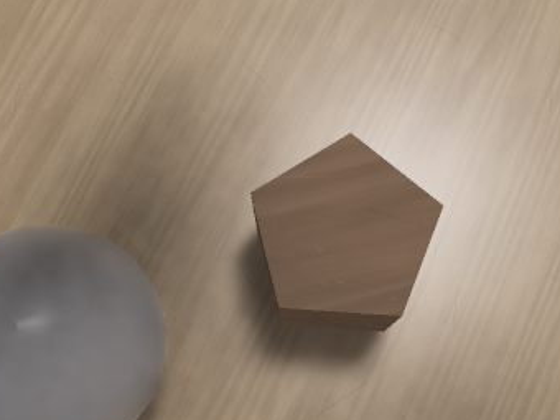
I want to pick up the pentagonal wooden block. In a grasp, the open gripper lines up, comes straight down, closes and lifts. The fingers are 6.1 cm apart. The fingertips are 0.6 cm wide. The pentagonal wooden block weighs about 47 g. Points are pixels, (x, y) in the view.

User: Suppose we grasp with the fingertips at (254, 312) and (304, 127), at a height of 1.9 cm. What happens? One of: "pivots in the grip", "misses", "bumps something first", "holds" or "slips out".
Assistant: slips out
